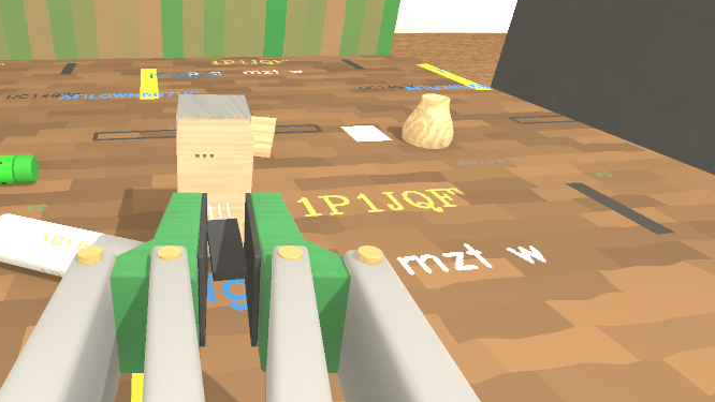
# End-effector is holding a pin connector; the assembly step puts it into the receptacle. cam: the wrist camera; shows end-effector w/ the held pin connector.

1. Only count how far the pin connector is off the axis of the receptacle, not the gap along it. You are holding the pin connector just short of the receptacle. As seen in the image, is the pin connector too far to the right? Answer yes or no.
Yes

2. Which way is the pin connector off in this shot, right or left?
It's off to the right.

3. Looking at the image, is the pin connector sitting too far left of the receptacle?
No

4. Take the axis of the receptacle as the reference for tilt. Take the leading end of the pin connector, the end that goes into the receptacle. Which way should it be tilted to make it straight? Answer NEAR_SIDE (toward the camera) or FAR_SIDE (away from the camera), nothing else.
FAR_SIDE

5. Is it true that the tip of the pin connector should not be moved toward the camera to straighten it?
Yes

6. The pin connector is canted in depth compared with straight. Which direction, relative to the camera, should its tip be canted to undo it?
Away from the camera

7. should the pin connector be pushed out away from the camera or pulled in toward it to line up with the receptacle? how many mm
pulled in toward the camera, 2.3 mm

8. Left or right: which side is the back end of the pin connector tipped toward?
Right

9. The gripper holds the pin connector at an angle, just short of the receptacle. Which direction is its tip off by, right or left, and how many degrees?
Left, 4 degrees

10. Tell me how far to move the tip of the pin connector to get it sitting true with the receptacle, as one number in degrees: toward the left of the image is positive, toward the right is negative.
-4°
